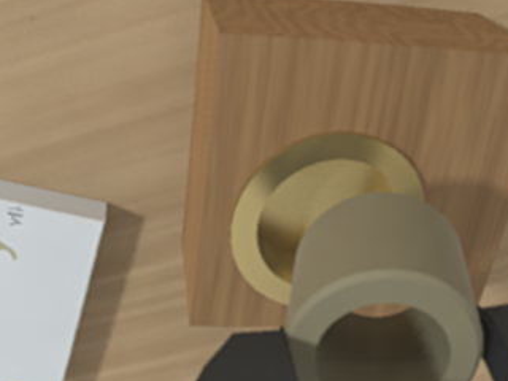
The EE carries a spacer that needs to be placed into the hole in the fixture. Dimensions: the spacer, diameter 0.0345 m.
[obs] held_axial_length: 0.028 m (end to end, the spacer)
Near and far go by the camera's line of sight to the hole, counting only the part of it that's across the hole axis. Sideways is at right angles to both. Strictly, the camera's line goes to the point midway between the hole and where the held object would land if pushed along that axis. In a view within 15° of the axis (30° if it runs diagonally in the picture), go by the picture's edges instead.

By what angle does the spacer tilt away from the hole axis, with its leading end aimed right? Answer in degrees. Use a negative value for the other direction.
12.2
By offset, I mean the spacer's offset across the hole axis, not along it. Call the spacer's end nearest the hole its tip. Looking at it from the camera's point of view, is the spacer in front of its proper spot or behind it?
front
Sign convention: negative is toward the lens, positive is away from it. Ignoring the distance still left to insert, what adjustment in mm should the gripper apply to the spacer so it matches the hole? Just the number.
3.6
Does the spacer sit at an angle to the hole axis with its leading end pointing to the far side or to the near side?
Far side
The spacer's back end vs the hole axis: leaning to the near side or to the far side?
Near side
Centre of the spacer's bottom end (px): [378, 269]
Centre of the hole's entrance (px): [330, 227]
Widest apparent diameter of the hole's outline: 150 px
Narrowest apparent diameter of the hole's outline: 122 px
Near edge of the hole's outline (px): [301, 169]
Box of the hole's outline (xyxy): [256, 160, 401, 288]
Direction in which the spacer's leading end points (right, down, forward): [0.32, -0.35, 0.88]
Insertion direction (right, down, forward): [0.05, -0.40, 0.92]
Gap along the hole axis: 25.7 mm
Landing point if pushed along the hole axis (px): [347, 205]
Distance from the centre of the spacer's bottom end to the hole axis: 6.7 mm
